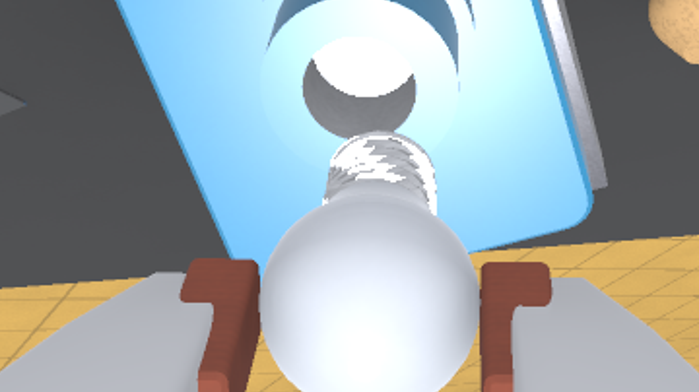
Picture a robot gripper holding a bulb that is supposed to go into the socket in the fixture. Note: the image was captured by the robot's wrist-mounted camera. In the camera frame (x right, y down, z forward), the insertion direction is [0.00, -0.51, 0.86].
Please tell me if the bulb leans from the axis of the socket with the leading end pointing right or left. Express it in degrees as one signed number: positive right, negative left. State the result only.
0
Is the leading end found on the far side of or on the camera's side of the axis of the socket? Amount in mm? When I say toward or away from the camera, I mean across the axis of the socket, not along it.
Far side, 5.7 mm
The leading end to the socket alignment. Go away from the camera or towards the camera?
Towards
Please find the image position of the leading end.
[382, 177]
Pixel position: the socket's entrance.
[359, 89]
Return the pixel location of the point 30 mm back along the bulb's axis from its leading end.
[367, 334]
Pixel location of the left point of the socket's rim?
[302, 82]
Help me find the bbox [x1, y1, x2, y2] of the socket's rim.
[302, 36, 416, 140]
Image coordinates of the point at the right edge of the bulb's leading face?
[434, 183]
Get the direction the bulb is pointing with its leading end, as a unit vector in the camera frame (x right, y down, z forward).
[0.00, -0.51, 0.86]
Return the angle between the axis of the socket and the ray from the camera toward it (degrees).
25 deg
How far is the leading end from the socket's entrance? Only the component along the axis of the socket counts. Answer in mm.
9.3 mm
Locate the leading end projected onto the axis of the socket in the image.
[354, 126]
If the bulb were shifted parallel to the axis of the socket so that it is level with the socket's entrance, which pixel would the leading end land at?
[386, 139]
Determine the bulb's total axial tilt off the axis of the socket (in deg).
0 deg
